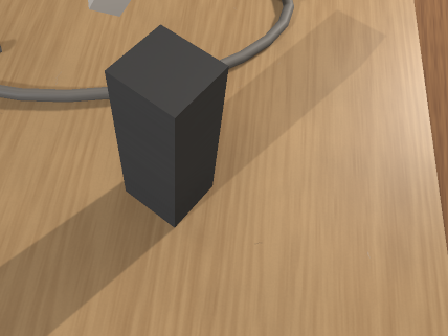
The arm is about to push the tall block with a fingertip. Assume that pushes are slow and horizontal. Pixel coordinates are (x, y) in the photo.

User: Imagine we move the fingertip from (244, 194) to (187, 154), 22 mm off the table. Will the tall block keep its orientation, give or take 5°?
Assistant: No
